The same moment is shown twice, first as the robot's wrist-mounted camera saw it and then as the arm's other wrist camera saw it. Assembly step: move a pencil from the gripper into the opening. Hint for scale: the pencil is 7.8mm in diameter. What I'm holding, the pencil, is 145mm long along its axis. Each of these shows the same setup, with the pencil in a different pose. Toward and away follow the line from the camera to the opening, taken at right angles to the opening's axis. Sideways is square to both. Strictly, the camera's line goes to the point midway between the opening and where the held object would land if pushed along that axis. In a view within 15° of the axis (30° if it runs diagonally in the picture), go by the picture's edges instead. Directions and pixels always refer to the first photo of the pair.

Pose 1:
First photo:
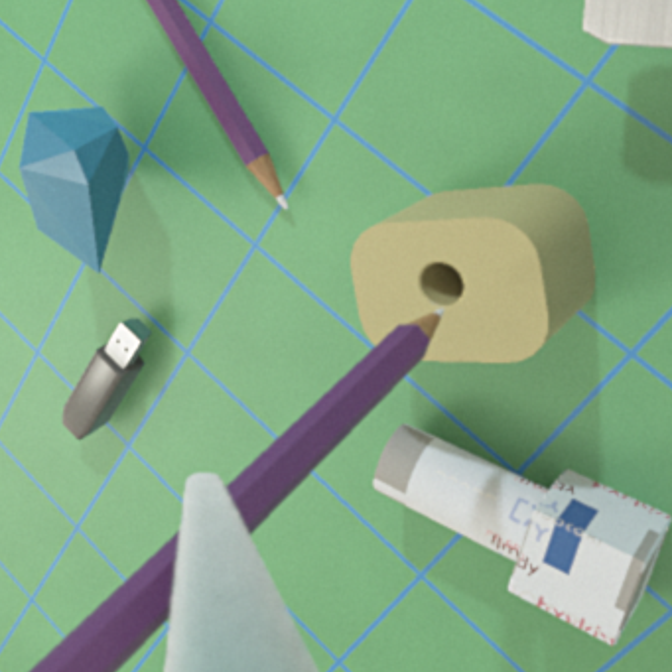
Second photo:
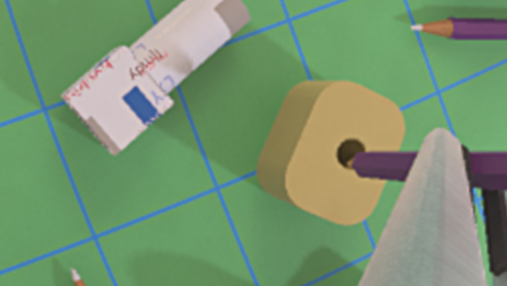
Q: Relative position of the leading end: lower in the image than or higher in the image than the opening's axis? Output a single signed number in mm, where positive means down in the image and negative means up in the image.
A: 2.0
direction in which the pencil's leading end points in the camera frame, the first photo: [0.62, -0.33, 0.71]

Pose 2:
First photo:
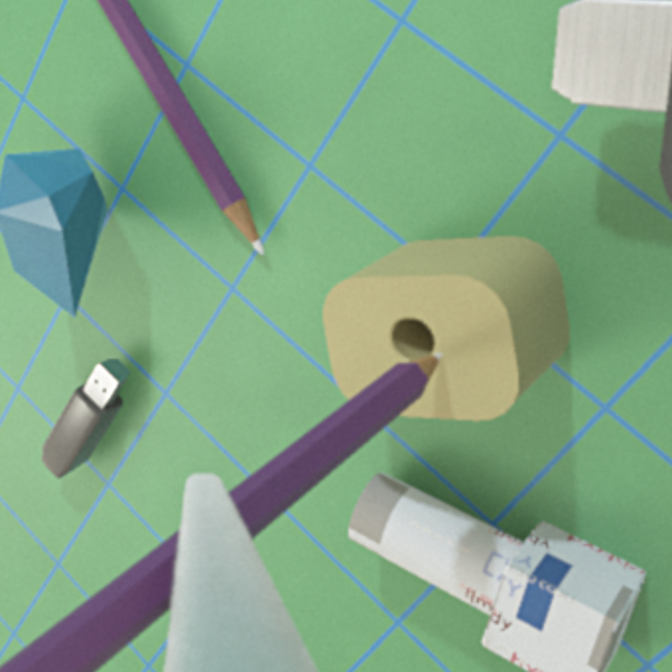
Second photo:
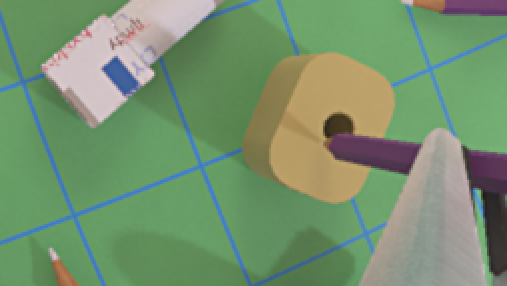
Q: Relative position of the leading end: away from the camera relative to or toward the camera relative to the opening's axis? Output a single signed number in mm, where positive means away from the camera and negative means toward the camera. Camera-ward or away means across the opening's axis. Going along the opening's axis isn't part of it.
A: -3.0
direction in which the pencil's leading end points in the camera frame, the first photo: [0.63, -0.22, 0.75]
